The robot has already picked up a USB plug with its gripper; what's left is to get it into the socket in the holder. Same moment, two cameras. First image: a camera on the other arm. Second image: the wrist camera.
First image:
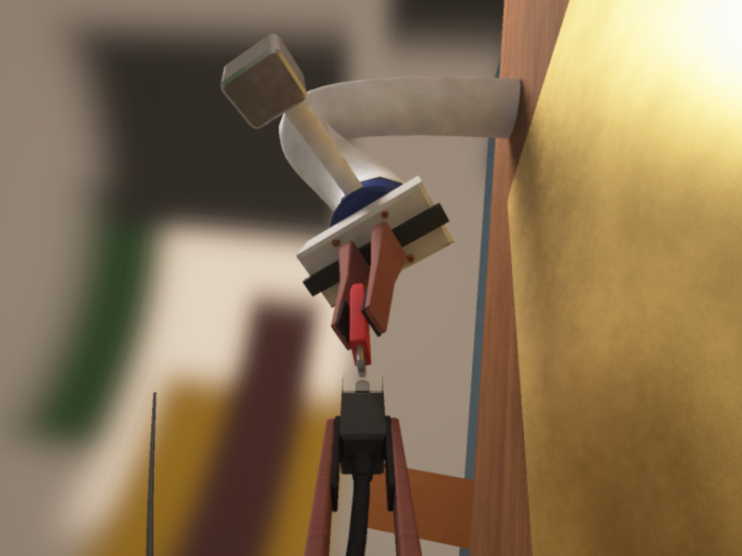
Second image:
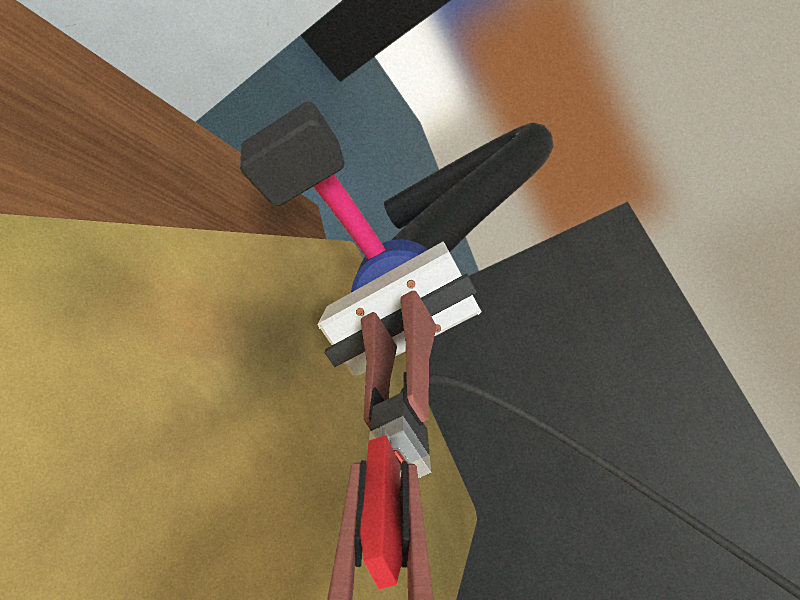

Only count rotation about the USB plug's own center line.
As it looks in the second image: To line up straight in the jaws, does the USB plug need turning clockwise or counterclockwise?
clockwise
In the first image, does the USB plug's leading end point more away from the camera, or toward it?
toward
